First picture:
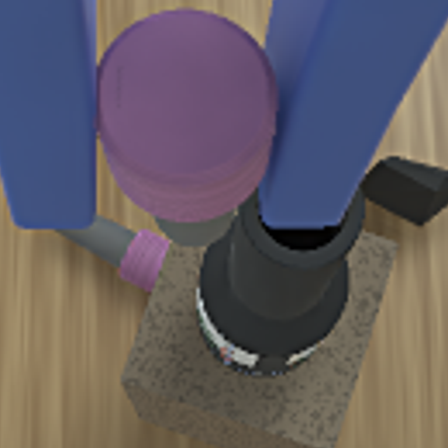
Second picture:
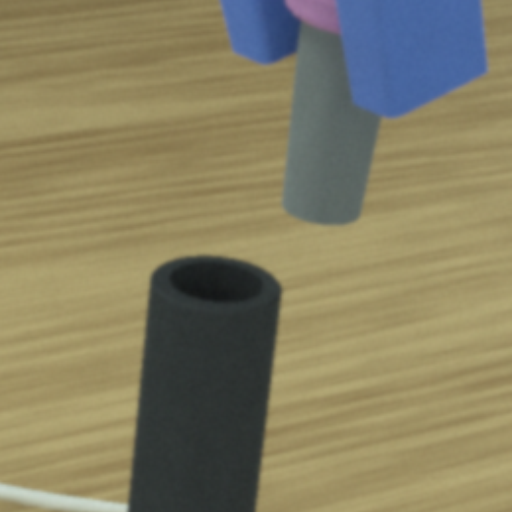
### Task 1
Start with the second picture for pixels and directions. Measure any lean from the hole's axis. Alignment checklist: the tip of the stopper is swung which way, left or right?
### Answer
left
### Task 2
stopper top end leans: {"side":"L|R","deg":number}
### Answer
{"side":"R","deg":2}
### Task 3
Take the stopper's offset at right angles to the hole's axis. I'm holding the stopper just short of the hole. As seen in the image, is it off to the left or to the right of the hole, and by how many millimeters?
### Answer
To the right, 14 mm
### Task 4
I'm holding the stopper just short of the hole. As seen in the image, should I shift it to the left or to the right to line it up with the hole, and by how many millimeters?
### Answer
To the left, 14 mm
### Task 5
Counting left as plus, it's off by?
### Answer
-14 mm
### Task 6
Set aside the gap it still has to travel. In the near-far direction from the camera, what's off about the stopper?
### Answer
It's too near the camera.
